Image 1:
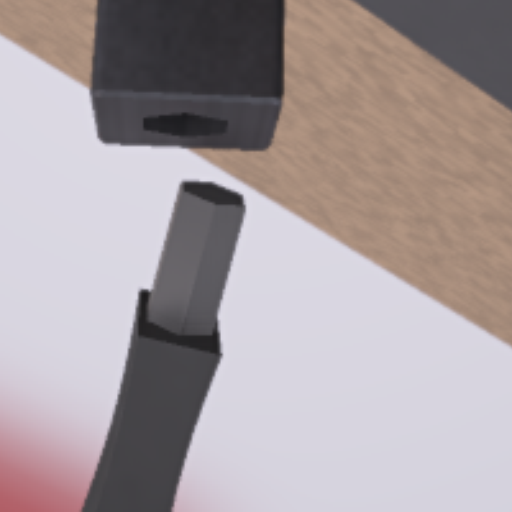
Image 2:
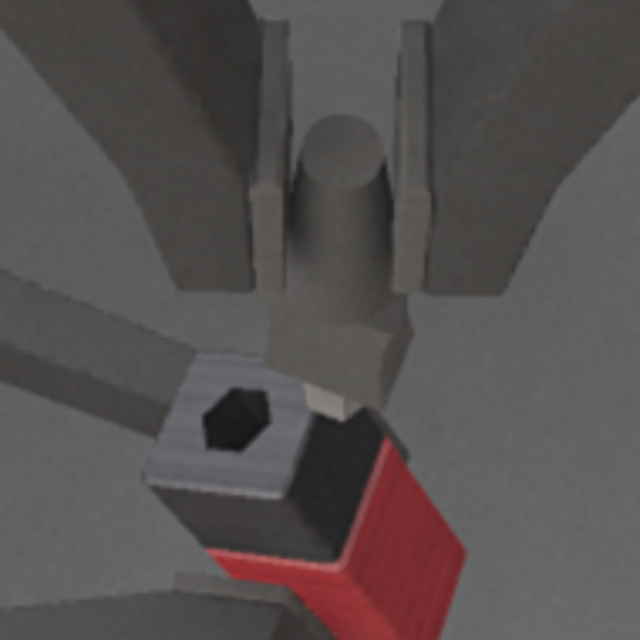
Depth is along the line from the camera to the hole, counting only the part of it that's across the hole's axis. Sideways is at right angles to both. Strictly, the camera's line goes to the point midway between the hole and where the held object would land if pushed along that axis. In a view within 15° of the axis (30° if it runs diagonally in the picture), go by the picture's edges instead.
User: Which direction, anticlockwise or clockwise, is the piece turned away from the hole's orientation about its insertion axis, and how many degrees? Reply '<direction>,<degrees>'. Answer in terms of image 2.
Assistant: clockwise,5.2
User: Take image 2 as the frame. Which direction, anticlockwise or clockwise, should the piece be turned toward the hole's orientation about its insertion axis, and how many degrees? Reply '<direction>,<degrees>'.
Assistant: anticlockwise,5.2
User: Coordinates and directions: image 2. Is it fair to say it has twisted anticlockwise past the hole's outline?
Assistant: No
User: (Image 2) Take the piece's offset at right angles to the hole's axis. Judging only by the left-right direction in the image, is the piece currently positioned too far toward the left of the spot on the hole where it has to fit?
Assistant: No
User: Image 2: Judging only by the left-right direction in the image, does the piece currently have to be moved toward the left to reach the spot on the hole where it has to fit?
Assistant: Yes
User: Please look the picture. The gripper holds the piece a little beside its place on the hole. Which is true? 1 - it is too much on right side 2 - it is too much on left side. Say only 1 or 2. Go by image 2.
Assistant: 1
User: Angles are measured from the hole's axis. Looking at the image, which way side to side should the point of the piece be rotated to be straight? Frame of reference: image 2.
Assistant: Right
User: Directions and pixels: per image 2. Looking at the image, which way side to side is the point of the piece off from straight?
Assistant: Left
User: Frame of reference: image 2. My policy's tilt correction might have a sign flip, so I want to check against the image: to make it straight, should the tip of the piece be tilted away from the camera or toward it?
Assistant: The tip should be tilted toward the camera.
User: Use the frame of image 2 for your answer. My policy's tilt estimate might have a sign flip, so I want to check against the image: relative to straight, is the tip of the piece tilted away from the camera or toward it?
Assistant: The tip is tilted away from the camera.
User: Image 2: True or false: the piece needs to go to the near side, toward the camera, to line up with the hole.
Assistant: False
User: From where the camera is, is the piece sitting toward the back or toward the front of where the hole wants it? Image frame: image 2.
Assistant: front
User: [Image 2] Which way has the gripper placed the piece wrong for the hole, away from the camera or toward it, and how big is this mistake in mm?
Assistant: Toward the camera, 7.1 mm.
